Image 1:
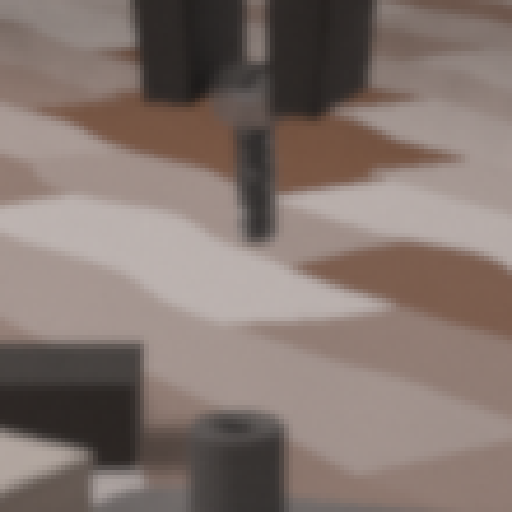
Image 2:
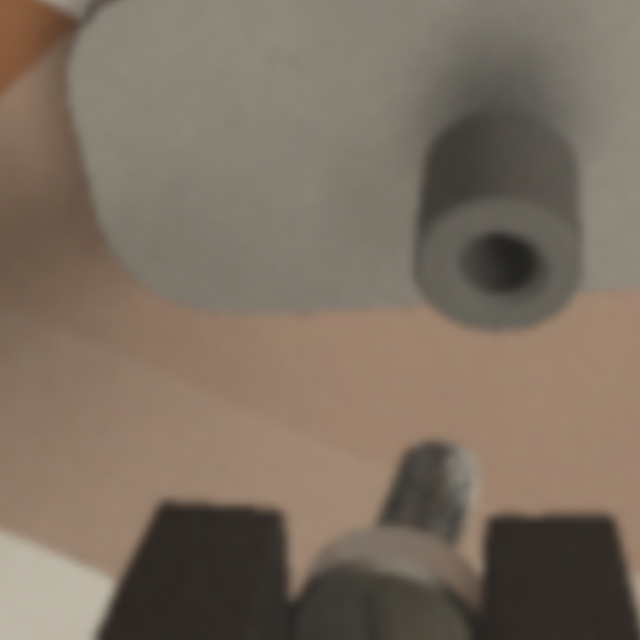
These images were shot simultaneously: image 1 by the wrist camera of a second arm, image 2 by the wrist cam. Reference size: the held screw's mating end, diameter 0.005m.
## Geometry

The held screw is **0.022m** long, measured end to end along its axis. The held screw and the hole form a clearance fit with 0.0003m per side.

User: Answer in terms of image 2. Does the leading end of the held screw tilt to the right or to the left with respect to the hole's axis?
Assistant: right

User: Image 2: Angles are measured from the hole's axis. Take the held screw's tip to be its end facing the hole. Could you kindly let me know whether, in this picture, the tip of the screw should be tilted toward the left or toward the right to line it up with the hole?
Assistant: The tip should be tilted toward the left.
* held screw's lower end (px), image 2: (439, 473)
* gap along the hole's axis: 24.5 mm
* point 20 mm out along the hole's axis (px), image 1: (239, 266)
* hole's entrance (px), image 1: (237, 423)
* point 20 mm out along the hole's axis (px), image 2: (492, 445)
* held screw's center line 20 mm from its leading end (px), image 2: (386, 628)

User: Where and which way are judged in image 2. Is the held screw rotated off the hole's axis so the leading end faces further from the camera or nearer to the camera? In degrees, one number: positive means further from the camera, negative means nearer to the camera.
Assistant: +16

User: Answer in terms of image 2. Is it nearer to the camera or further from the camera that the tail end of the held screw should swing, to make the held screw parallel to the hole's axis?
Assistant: further
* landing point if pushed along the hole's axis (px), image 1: (255, 429)
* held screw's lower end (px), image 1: (257, 235)
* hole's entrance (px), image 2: (497, 270)

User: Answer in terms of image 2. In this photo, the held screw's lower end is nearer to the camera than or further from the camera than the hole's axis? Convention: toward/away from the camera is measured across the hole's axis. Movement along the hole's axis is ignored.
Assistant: nearer

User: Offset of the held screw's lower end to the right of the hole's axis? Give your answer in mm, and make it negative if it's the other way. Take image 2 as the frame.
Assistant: -3.1
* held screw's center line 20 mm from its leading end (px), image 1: (252, 88)
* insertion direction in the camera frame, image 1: [-0.03, 0.98, 0.20]
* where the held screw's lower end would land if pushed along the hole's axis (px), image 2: (454, 253)

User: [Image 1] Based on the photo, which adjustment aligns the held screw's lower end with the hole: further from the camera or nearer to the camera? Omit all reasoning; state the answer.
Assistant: further

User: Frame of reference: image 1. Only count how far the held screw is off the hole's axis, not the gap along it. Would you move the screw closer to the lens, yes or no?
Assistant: No
